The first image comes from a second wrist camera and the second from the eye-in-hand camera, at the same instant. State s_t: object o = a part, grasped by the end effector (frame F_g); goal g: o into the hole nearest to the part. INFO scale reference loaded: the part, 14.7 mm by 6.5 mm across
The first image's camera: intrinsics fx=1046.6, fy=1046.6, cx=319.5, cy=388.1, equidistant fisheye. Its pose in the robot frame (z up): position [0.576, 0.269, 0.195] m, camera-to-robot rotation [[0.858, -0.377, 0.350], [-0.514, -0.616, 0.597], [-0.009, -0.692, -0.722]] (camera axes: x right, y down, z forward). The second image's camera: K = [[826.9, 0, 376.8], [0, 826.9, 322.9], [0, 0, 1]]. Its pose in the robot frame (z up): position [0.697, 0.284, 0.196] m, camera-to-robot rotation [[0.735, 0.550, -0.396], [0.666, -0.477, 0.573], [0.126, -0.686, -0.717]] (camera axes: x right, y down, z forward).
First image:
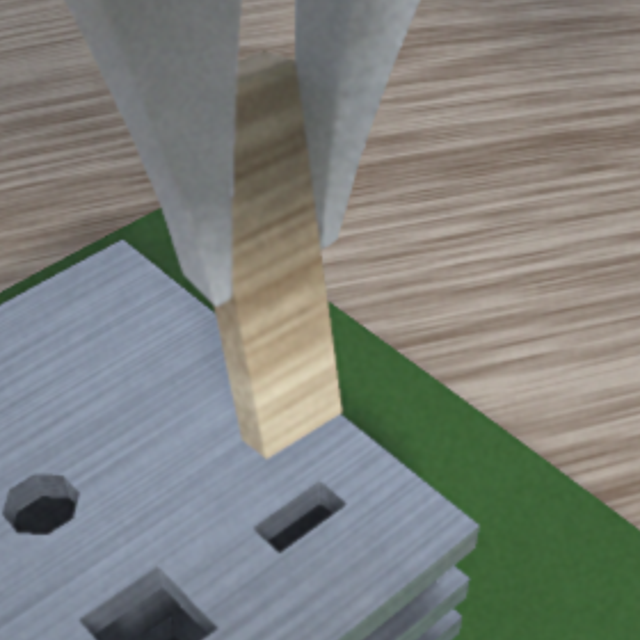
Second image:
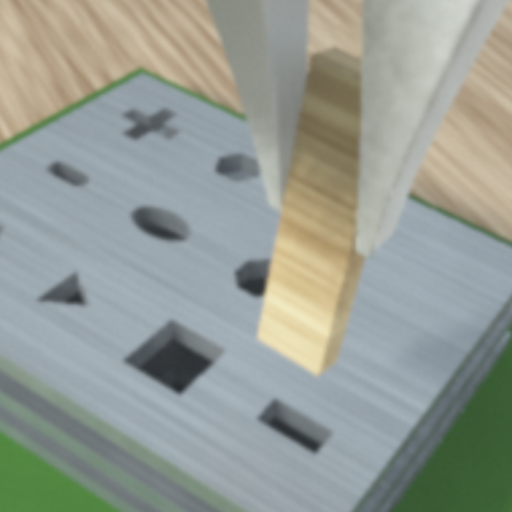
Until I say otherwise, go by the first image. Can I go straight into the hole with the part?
No. Tilt the part's top 6° right and 9° to the near side, pivoting on its tip. Roll it 2° counterclockwise, as seen from its top. Move the part 0.001 m right and 0.001 m to the far side. Then guide it straight in.
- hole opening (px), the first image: (300, 516)
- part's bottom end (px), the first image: (292, 428)
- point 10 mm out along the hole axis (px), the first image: (298, 479)
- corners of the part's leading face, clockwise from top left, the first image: (244, 442), (316, 399), (339, 415), (267, 459)
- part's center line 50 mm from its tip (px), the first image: (242, 124)
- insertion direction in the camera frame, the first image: [0.01, 0.69, 0.72]
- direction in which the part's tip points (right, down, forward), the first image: [0.11, 0.78, 0.61]
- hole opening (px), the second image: (294, 425)
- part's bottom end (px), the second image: (296, 351)
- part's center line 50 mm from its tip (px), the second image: (352, 111)
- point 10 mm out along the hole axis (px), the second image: (297, 396)
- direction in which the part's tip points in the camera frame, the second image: [-0.23, 0.77, 0.60]
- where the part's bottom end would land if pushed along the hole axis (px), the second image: (290, 423)
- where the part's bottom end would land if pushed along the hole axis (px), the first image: (296, 519)
